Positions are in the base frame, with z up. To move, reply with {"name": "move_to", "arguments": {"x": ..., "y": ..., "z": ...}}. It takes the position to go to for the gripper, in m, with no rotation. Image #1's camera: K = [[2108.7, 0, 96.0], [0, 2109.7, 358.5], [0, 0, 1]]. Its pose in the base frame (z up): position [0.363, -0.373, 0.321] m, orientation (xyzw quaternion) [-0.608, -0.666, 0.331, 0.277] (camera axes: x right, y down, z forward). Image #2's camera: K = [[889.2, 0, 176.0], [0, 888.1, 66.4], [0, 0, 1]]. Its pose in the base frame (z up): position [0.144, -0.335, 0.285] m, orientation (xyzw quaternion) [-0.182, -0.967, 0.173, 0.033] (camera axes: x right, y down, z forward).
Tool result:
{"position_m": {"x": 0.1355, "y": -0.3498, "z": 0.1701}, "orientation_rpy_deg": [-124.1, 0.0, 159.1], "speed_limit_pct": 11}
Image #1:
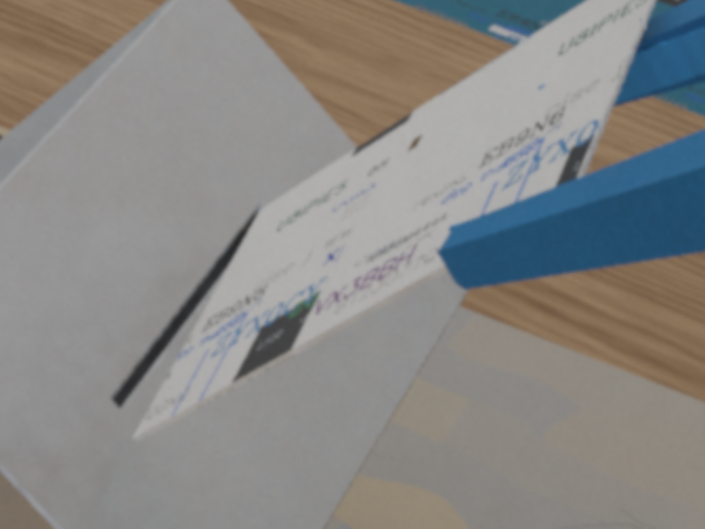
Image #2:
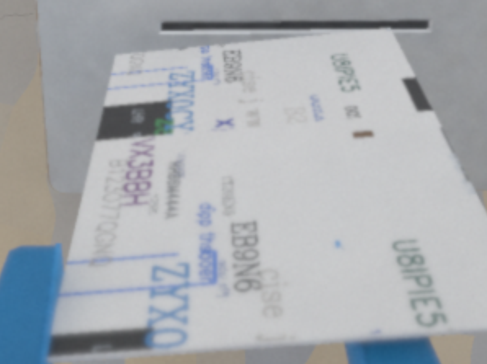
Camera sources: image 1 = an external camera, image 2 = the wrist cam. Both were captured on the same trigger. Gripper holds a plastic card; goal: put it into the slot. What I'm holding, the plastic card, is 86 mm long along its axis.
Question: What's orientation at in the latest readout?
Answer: [-124.1, 0.0, 159.1]
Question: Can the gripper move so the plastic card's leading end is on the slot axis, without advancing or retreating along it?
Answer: {"name": "move_to", "arguments": {"x": 0.1264, "y": -0.3468, "z": 0.1705}}
